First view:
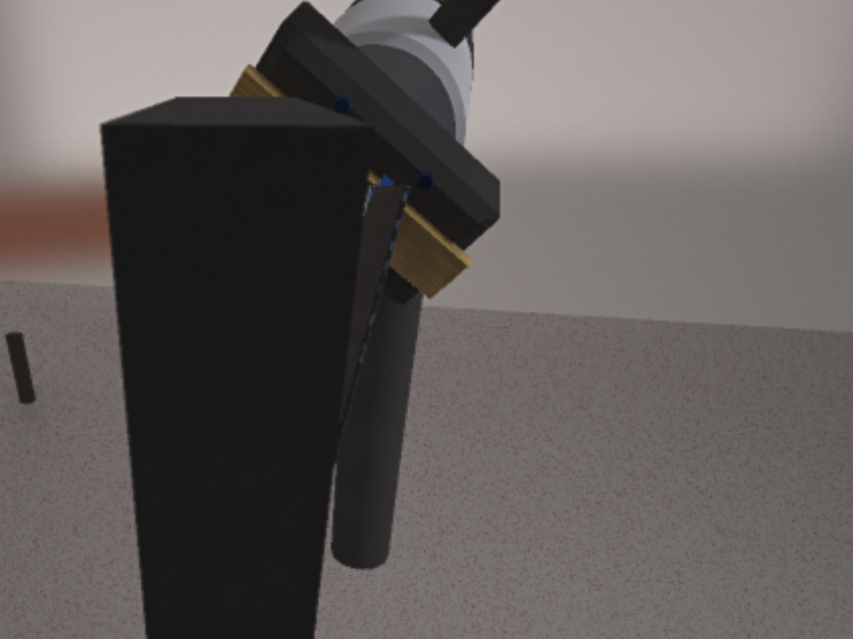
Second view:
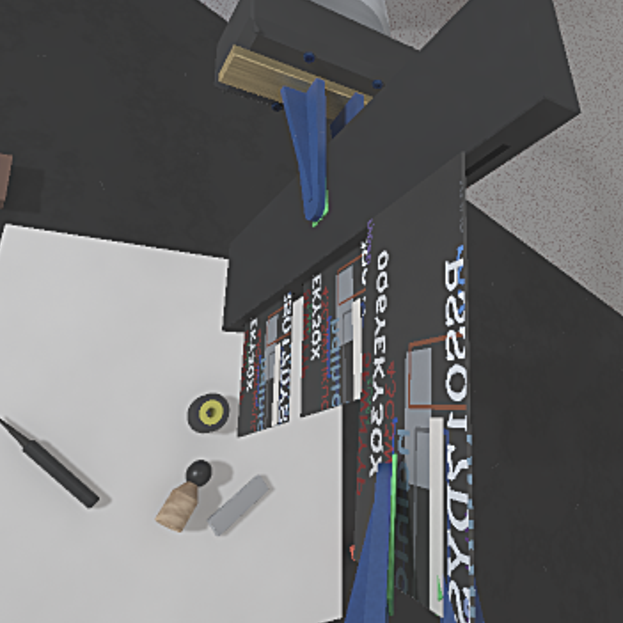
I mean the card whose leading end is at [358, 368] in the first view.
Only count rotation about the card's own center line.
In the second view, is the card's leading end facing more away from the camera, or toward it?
Away

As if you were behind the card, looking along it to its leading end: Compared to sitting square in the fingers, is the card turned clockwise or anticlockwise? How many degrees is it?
Clockwise, 26°

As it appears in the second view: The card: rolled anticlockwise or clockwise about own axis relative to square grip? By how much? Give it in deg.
Clockwise, 26°

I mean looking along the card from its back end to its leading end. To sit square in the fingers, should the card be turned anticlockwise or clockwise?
Anticlockwise
